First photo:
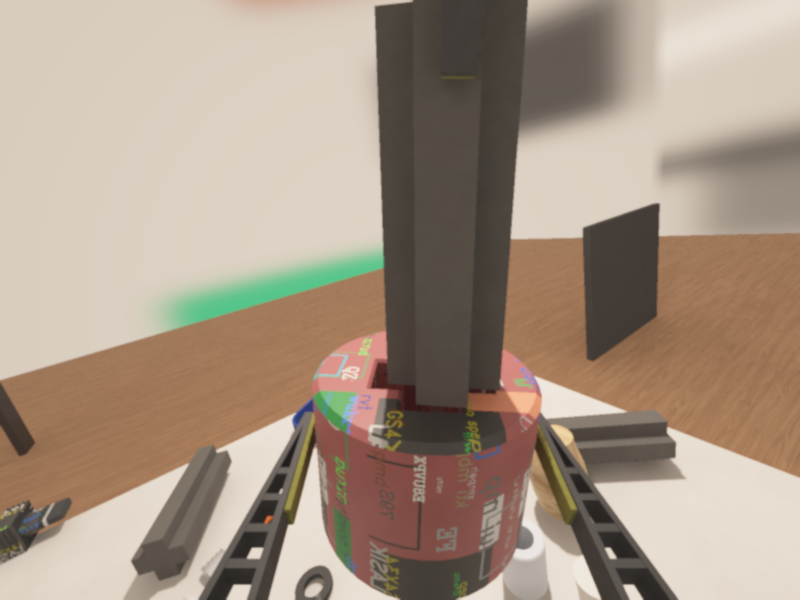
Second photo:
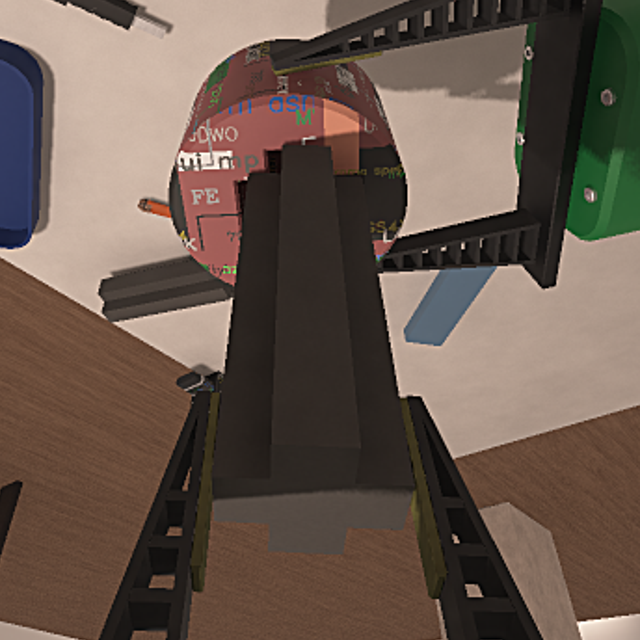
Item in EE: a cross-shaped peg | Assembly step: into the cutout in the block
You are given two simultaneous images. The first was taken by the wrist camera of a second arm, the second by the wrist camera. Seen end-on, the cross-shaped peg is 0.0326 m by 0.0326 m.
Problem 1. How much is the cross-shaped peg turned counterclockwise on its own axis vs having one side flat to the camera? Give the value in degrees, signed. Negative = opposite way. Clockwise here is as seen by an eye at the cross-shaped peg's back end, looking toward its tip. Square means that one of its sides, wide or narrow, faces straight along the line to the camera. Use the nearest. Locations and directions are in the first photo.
-1

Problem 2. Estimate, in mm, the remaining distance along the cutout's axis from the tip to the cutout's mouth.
1 mm

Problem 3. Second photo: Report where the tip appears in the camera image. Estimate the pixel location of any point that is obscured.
[303, 194]

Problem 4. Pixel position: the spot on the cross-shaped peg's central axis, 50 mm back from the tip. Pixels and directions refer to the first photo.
[445, 209]

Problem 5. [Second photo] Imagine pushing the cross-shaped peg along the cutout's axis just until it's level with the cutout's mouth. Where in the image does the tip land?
[303, 192]

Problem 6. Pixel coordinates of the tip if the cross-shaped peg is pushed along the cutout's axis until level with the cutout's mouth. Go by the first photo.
[442, 377]

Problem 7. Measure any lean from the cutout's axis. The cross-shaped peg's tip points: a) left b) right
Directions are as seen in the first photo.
b

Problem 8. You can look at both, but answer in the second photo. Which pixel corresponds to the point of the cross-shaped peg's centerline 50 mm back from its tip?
[306, 315]

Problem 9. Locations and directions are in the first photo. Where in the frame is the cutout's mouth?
[429, 374]

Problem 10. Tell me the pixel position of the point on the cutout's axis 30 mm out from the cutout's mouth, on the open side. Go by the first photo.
[433, 283]

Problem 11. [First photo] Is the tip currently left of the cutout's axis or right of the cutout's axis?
Right

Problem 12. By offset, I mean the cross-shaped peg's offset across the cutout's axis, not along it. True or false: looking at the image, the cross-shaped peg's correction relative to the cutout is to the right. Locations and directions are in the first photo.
False

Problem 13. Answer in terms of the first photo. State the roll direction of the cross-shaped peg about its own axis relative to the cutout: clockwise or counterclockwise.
Clockwise

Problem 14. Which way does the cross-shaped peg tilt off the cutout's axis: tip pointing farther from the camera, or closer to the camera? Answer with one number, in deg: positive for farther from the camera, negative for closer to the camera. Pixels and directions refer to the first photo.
-1

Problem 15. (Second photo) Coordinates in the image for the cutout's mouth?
[299, 204]

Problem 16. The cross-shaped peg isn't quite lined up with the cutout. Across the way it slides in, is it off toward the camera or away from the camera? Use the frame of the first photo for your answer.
toward

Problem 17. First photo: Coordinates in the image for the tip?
[442, 375]

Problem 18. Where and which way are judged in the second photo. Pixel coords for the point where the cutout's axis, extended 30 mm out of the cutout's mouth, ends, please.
[301, 266]

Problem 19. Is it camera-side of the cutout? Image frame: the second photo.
Yes.

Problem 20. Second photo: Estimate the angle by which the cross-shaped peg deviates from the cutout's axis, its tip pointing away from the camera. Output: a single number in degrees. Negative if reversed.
-2

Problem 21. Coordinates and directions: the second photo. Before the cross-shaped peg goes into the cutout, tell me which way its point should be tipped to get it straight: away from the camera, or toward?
Away
